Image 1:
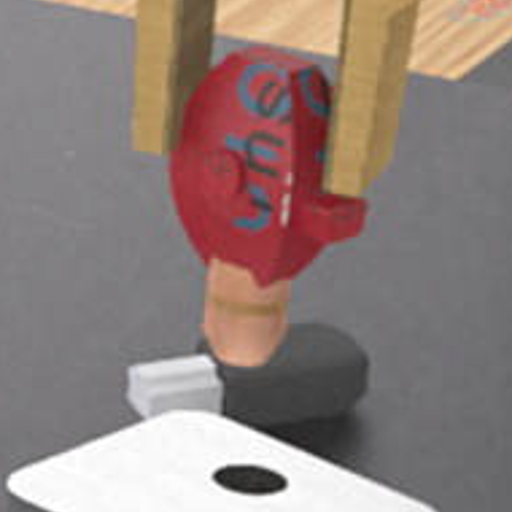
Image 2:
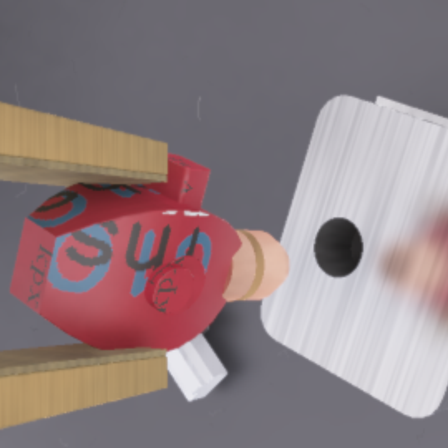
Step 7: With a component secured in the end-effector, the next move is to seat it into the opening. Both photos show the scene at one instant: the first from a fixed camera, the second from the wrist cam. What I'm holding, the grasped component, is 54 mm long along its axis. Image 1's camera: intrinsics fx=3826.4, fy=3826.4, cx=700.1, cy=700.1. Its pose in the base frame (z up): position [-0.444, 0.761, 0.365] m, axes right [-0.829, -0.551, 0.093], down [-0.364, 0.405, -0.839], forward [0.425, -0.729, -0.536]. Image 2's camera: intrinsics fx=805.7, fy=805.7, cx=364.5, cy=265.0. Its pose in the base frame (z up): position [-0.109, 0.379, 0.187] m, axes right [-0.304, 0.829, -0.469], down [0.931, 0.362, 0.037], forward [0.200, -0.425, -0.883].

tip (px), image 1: (240, 356)
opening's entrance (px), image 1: (250, 479)
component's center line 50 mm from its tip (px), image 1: (271, 81)
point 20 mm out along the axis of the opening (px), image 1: (261, 376)
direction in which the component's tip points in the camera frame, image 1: [-0.16, 0.89, 0.42]
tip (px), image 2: (273, 265)
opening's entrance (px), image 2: (338, 247)
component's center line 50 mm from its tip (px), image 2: (56, 265)
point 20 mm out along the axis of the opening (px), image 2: (282, 245)
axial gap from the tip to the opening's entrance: 23 mm
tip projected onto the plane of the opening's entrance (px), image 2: (338, 265)
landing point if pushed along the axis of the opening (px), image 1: (228, 474)
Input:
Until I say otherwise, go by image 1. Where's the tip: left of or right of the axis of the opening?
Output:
left
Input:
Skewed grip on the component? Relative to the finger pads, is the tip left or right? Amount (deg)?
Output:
0 degrees
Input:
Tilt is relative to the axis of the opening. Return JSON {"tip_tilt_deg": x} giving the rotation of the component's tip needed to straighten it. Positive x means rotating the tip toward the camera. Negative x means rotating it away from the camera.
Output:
{"tip_tilt_deg": -2}
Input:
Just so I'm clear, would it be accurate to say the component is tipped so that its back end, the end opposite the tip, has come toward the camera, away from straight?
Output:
No
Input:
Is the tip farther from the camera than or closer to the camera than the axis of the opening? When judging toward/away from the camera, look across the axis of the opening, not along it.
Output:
farther
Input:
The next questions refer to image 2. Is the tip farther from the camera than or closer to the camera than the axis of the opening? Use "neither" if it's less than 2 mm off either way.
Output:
neither
